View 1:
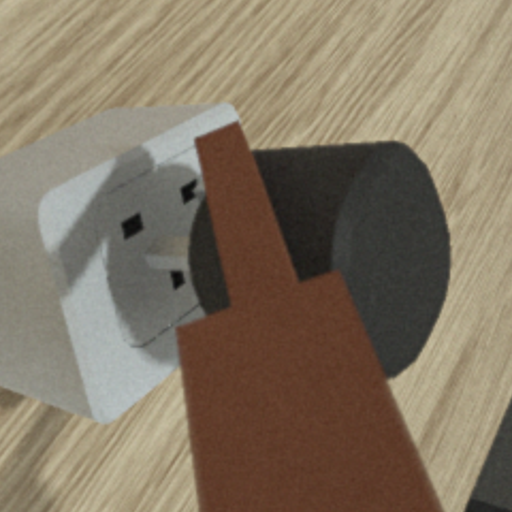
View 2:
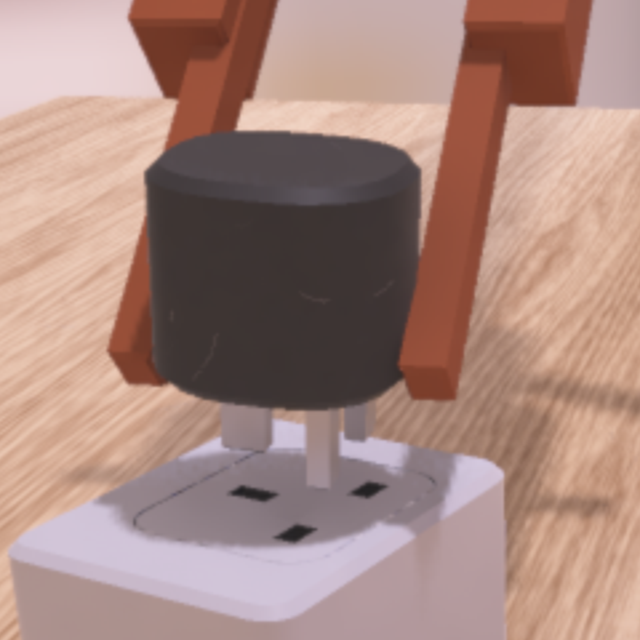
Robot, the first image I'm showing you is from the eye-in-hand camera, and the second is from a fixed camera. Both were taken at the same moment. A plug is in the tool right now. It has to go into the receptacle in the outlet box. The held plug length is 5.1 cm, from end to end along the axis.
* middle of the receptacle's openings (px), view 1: (170, 244)
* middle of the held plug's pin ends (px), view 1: (194, 249)
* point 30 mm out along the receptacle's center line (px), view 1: (276, 256)
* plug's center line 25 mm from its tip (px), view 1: (286, 254)
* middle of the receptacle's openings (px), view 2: (287, 501)
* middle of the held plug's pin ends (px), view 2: (289, 452)
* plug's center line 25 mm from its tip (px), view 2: (287, 312)
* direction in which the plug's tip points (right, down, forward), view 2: [-0.04, 0.89, 0.45]
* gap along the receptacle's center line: 9 mm
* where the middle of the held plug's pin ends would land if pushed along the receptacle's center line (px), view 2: (292, 498)
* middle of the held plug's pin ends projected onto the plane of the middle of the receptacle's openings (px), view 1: (166, 246)
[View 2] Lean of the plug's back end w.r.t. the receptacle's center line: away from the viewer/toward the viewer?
toward
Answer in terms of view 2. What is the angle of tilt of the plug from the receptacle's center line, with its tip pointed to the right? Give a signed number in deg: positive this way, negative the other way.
-3
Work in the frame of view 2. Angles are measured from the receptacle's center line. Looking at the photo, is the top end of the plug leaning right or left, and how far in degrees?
Right, 3°
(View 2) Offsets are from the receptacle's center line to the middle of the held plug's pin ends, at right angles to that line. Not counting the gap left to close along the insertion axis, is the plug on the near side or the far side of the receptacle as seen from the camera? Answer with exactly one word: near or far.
far
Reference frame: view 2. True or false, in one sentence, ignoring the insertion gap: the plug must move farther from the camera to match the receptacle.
False, it must not move farther from the camera.
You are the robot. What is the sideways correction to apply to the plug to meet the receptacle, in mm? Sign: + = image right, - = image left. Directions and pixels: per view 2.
-1 mm
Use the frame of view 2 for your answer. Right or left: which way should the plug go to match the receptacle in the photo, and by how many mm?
Left, 1 mm
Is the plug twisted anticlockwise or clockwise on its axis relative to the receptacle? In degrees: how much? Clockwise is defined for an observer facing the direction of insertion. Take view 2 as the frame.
18 degrees anticlockwise
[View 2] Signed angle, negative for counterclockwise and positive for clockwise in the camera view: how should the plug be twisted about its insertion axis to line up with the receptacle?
18°
